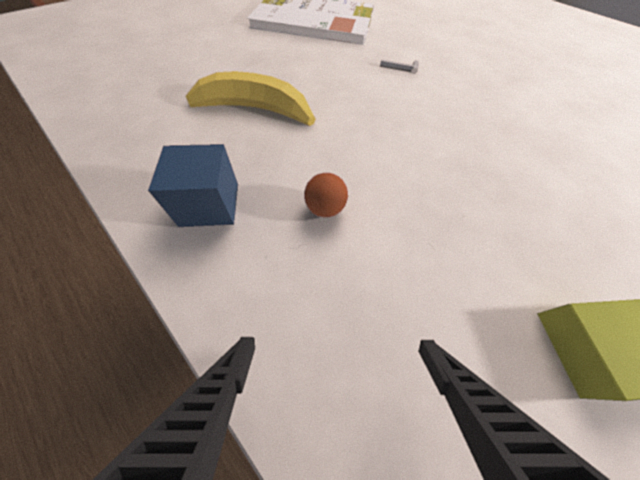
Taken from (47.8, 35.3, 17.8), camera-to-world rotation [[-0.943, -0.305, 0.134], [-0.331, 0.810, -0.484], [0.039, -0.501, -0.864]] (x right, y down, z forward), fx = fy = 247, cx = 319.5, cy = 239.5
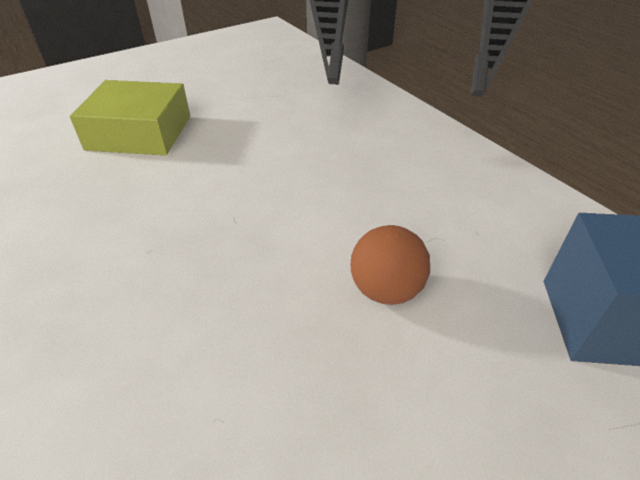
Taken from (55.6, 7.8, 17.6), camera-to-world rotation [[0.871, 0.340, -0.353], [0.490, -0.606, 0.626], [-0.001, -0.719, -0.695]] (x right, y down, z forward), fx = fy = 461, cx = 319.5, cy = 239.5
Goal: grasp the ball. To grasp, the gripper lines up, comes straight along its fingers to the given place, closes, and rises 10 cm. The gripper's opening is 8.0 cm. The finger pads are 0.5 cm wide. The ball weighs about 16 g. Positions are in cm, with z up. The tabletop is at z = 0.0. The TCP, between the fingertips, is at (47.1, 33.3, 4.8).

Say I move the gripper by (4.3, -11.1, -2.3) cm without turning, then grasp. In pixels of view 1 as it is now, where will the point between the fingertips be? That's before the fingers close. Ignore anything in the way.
(325, 189)

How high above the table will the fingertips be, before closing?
2.5 cm

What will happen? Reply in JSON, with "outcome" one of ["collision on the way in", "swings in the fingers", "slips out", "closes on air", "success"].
{"outcome": "success"}
